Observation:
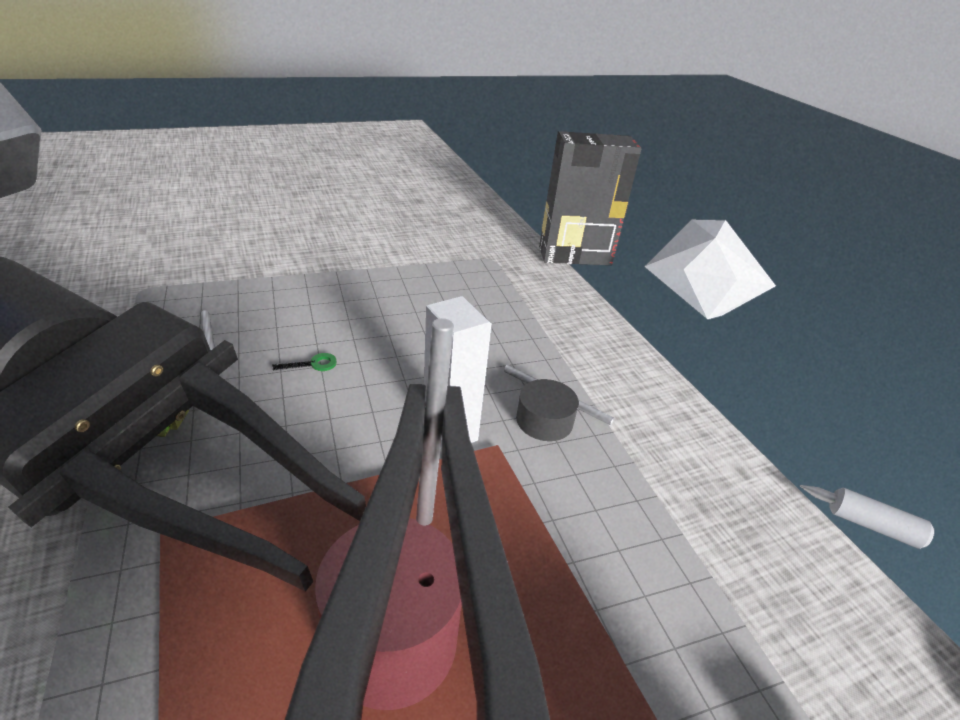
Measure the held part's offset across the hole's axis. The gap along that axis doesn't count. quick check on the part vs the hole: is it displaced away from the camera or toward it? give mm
away from the camera, 2.6 mm
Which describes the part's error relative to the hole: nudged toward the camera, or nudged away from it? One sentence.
It's nudged away from the camera.
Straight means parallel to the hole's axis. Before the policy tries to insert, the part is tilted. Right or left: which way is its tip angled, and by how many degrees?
Left, 2 degrees
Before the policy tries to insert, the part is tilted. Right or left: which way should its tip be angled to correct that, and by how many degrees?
Right, 2 degrees
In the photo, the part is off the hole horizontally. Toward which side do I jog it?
The right side
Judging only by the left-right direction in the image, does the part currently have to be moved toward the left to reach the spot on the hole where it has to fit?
No
